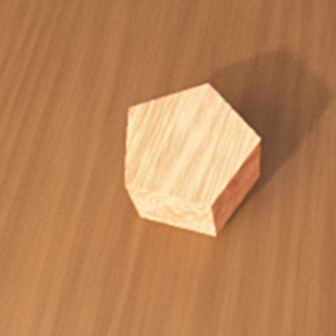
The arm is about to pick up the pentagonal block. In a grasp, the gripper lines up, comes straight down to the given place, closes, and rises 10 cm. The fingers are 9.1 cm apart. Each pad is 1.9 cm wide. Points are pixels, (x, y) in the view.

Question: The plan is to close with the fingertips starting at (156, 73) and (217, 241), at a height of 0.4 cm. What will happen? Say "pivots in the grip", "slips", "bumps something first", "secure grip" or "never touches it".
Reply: secure grip
